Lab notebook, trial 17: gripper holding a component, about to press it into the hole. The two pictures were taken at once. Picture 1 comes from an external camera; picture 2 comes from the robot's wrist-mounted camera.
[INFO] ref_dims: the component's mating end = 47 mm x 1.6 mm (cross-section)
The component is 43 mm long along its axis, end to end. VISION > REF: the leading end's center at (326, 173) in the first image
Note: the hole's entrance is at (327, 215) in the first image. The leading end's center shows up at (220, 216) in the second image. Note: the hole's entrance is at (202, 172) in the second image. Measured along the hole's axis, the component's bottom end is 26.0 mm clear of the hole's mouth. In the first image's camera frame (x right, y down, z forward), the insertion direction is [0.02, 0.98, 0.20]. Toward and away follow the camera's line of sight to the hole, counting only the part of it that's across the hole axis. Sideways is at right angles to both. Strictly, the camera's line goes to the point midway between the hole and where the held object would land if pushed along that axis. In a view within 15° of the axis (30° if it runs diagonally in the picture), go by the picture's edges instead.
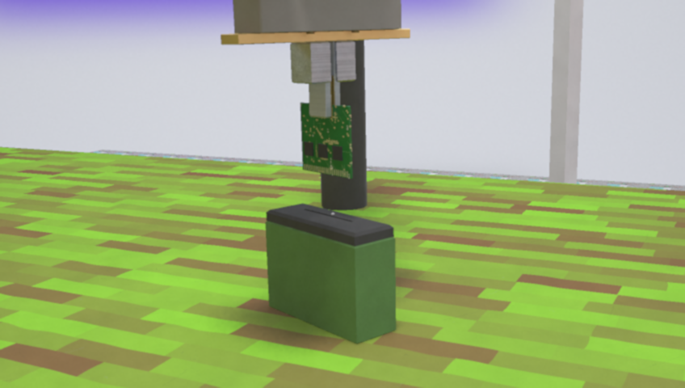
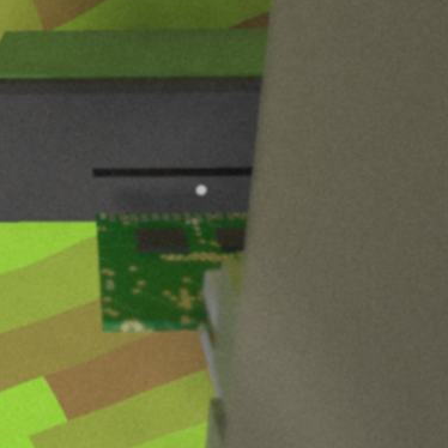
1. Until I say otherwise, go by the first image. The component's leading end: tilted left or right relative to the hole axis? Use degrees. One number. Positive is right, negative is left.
0.4
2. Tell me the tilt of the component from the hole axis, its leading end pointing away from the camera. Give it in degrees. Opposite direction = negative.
-0.3
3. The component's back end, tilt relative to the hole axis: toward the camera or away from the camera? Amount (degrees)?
0.3° away
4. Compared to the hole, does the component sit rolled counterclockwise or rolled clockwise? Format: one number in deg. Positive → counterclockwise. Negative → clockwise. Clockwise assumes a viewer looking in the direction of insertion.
0.0
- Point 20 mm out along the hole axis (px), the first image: (327, 183)
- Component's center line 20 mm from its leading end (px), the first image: (325, 141)
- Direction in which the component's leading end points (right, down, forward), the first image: [0.03, 0.98, 0.20]
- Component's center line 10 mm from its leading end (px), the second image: (229, 236)
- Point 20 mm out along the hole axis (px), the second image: (215, 204)
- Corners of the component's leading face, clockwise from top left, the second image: (97, 213), (343, 210), (342, 218), (97, 221)
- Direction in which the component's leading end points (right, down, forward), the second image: [0.00, -0.51, 0.86]
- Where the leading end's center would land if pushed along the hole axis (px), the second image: (202, 172)
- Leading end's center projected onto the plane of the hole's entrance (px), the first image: (327, 215)
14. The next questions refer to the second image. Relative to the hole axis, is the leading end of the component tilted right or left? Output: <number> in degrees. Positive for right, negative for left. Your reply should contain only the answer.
-0.4
